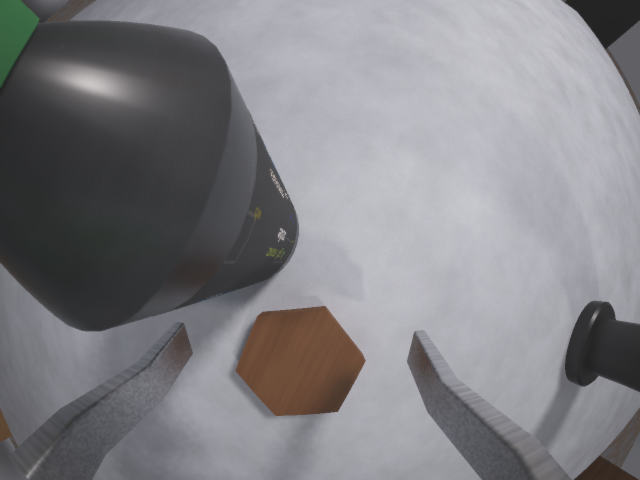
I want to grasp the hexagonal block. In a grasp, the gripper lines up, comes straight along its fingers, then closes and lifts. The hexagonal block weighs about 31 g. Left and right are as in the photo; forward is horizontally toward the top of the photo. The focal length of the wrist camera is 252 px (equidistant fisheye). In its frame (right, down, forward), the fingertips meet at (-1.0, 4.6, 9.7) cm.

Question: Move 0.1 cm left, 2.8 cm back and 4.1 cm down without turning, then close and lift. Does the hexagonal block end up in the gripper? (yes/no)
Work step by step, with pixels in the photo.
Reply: Open fingertips: (223, 363) and (383, 369)
Their height above the table: 0.8 cm
Way in: clear.
The fingers overlap it by 0.9 cm from their tips.
Width at the pads: 7.5 cm
Once gripped, the pads press on it about 10° from head-on.
Weight: about 31 g
Center of mass: (299, 364)
The pads can hold that.
Answer: yes

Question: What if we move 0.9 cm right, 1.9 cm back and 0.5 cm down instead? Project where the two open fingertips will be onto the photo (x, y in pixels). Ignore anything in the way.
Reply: (214, 375) and (421, 378)

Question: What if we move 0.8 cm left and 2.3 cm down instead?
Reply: (195, 326) and (379, 334)

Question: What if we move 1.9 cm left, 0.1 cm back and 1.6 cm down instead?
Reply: (172, 328) and (360, 341)

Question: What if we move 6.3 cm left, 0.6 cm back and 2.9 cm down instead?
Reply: (132, 322) and (274, 343)
